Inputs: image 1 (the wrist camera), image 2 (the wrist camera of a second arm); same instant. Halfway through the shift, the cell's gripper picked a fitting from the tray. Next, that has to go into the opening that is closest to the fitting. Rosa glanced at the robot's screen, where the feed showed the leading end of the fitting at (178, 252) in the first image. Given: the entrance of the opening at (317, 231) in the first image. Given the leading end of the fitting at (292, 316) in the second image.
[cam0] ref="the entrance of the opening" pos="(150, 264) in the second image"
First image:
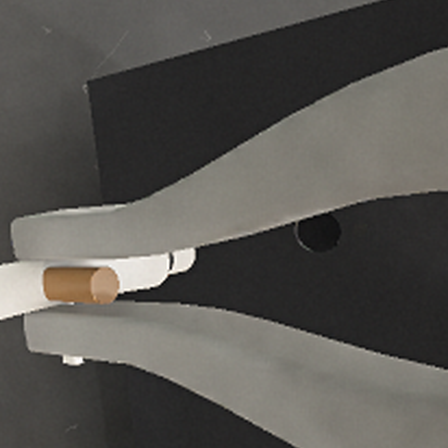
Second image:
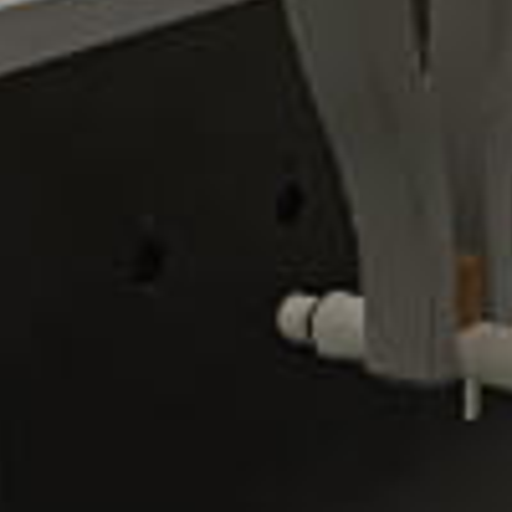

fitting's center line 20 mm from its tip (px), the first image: (71, 276)
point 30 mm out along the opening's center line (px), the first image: (171, 264)
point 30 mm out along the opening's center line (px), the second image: (328, 296)
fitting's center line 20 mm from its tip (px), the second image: (421, 341)
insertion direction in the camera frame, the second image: [-0.73, -0.14, 0.67]
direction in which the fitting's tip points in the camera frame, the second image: [-0.73, -0.14, 0.67]
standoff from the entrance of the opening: 24.6 mm
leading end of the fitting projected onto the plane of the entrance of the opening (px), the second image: (148, 289)
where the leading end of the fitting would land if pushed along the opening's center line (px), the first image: (295, 226)

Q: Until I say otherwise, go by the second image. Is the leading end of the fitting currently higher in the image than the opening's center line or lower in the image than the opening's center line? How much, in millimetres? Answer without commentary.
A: lower, 3.3 mm

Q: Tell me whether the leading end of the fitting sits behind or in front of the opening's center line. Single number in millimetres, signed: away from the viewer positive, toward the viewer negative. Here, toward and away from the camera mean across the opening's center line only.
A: 0.5
